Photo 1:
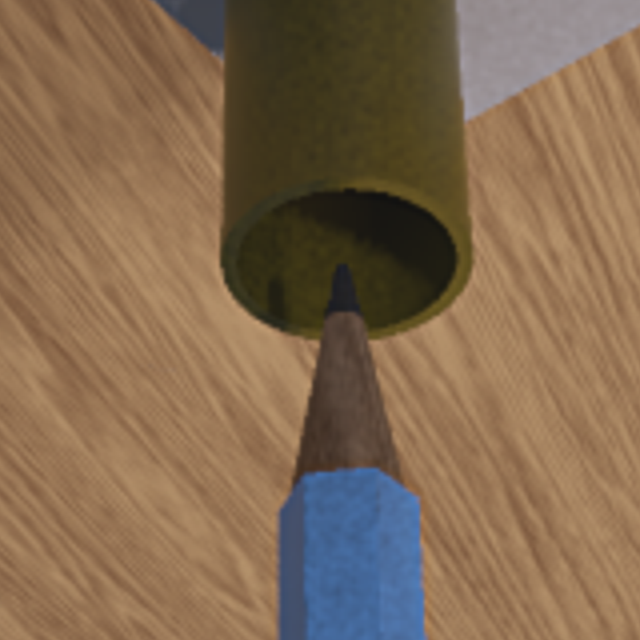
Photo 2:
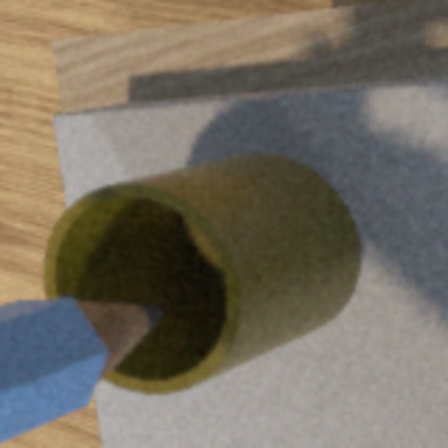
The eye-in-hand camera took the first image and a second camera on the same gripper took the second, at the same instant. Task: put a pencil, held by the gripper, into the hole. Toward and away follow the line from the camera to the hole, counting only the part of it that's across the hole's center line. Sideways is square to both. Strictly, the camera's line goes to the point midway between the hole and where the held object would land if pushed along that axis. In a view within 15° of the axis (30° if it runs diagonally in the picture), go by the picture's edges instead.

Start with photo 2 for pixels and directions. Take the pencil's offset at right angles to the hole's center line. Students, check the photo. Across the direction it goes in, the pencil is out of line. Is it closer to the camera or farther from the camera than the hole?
Closer
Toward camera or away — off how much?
2.5 mm toward the camera.
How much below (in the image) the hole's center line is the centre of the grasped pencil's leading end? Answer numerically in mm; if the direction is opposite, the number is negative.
2.8
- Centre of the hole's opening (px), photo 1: [346, 264]
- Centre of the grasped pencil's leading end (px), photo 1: [342, 268]
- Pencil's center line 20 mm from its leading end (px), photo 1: [347, 470]
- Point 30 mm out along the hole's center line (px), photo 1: [354, 567]
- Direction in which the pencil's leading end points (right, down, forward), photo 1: [-0.01, -0.85, 0.53]
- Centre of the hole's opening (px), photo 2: [138, 288]
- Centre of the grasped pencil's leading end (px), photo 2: [157, 312]
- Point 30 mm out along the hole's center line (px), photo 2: [1, 334]
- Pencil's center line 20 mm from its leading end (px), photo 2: [68, 345]
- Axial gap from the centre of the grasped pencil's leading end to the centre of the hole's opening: 3.6 mm
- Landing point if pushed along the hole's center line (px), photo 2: [171, 307]
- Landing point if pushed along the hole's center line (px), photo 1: [341, 234]
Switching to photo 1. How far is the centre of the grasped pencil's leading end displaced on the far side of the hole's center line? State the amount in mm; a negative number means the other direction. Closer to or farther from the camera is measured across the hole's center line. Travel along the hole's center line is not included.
-3.8
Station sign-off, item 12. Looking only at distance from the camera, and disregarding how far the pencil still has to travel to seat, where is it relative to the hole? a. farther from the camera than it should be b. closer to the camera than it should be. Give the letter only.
b
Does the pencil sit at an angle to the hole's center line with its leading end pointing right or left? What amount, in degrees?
0.0°
